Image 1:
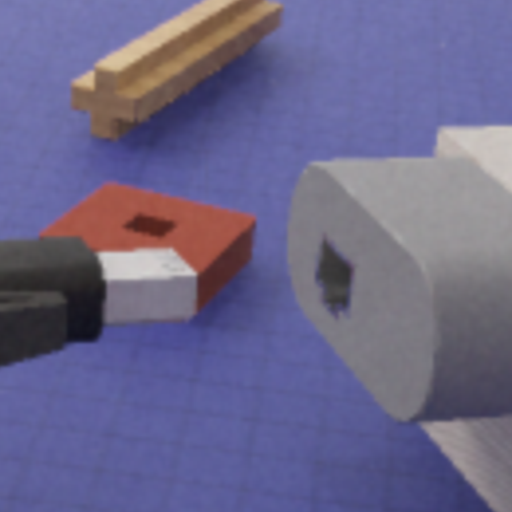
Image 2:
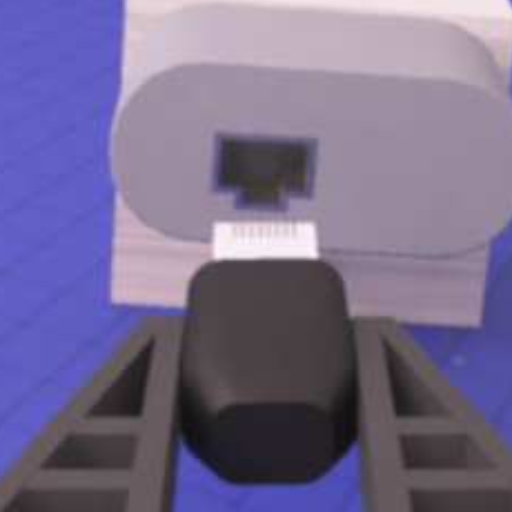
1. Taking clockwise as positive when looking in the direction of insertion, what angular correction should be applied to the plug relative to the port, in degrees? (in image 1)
4°
